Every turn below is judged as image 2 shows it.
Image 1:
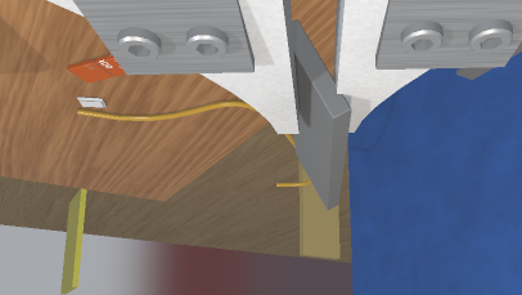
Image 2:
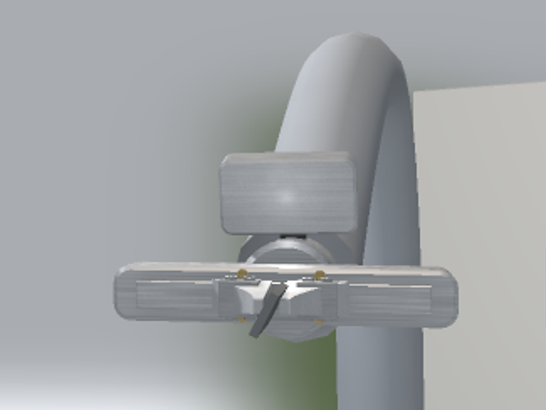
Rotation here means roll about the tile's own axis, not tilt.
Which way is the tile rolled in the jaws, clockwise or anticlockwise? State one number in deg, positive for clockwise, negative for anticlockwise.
28
